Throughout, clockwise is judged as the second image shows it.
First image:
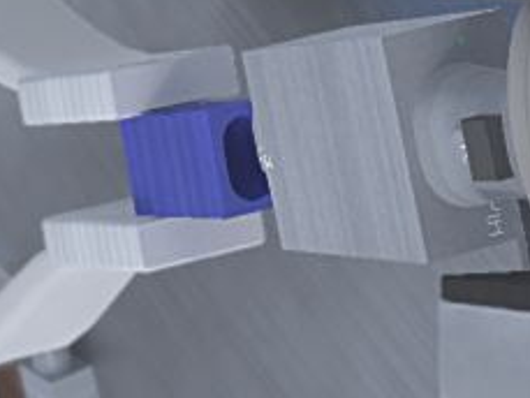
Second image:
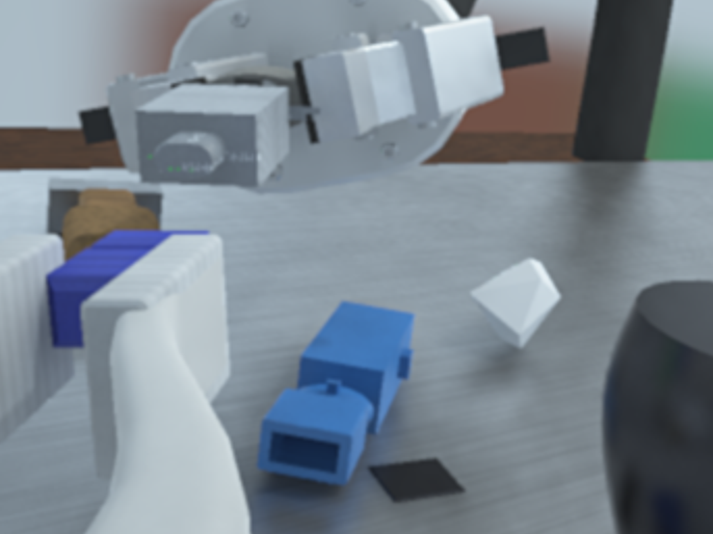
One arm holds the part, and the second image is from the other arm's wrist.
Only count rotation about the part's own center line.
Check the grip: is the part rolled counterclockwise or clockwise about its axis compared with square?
clockwise

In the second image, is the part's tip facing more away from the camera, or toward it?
toward

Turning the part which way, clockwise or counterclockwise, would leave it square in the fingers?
counterclockwise
